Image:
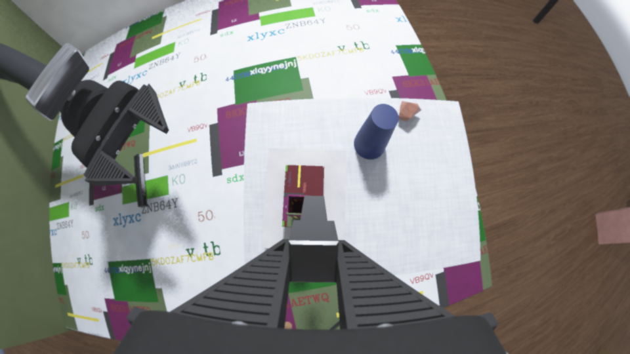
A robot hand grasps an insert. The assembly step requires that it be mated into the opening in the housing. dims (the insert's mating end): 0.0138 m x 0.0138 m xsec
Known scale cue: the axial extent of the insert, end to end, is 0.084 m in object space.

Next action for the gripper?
Swing the insert's top 22° toward the top of the picture, pivoting on its tip. Move the insert 16.2 mm to the left and 4.3 mm toward the top of the picture. Then push it straight in.
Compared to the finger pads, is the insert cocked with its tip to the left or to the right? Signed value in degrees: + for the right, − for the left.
0
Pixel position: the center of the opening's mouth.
(296, 204)
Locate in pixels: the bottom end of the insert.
(314, 205)
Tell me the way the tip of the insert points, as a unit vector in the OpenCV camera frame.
[0.00, -0.17, 0.99]
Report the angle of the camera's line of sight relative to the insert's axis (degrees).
16°
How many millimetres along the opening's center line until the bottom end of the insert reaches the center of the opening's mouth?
Can't tell exactly when looking along the axis: probably 30 to 53 mm. A side view would help.
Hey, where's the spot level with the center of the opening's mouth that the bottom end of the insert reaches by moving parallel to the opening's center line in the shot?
(315, 209)
